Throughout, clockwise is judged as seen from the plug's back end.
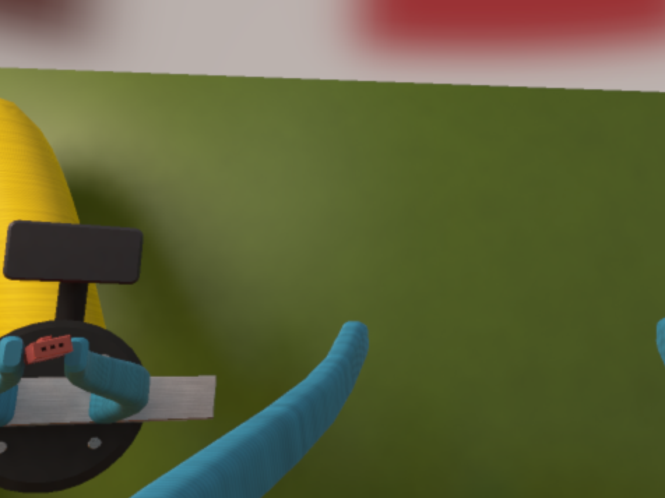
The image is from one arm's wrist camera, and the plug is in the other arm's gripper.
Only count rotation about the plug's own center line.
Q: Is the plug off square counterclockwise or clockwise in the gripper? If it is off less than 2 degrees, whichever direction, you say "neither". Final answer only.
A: Clockwise
